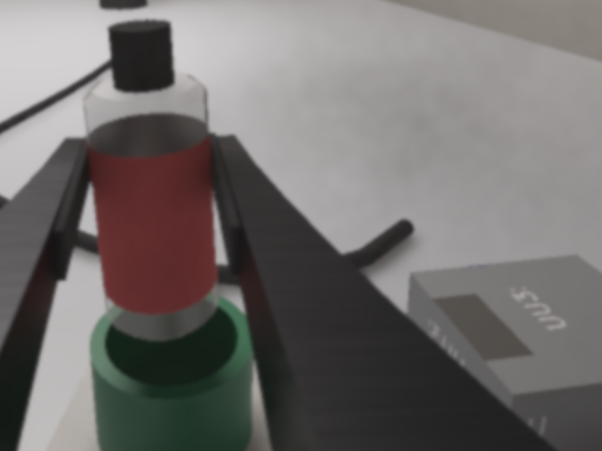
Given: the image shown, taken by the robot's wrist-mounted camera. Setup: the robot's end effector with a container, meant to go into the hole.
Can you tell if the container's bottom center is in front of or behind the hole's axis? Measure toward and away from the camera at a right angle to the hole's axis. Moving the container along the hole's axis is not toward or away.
In front
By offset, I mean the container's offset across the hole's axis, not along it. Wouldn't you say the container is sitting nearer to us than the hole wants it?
Yes
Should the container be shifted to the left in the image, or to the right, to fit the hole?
It should be shifted to the right.
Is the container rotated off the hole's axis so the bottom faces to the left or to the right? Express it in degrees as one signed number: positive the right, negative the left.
2
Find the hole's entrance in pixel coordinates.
(171, 335)
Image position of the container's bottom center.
(162, 307)
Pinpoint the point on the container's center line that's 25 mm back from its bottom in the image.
(154, 206)
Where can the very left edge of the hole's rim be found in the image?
(104, 340)
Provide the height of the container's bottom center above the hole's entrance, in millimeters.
10.3
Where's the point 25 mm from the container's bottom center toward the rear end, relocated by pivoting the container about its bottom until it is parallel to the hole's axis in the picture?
(158, 205)
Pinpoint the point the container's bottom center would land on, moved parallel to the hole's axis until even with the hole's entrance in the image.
(164, 346)
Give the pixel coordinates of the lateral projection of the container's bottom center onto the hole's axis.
(170, 297)
